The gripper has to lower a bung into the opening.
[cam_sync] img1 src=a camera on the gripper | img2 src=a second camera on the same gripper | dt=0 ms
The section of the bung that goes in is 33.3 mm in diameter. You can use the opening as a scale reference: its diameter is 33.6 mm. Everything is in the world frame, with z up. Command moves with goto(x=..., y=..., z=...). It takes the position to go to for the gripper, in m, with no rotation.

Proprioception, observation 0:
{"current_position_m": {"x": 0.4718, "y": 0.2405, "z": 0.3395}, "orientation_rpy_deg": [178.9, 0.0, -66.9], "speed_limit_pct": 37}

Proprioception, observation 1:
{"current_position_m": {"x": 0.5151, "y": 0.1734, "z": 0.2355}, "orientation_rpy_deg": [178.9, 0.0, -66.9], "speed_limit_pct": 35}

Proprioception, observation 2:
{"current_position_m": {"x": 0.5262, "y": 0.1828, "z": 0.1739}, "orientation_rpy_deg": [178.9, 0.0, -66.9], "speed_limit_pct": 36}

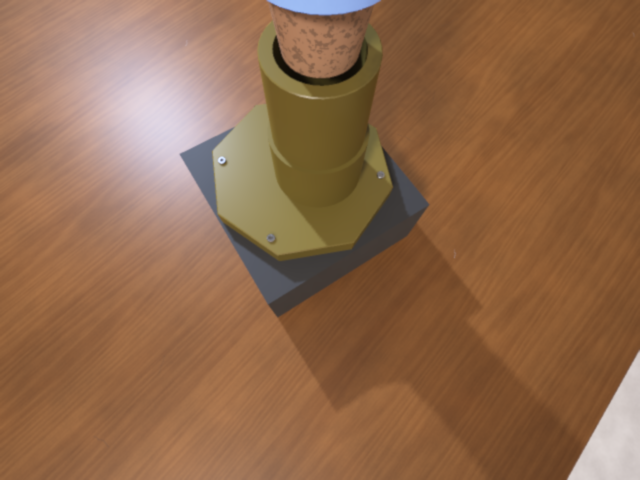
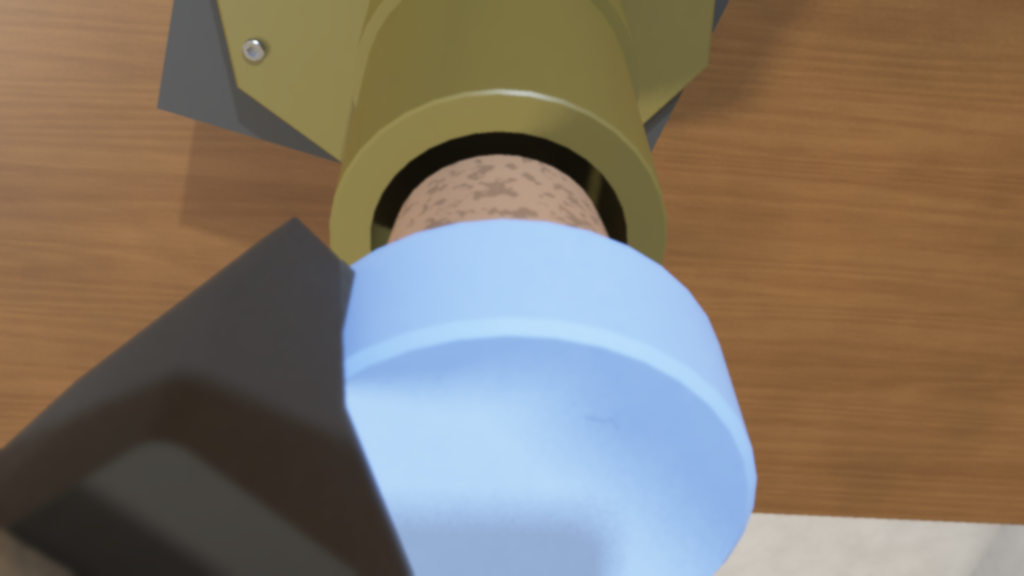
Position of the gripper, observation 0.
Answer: {"x": 0.4718, "y": 0.2405, "z": 0.3395}
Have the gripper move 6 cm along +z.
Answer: goto(x=0.5262, y=0.1828, z=0.2339)
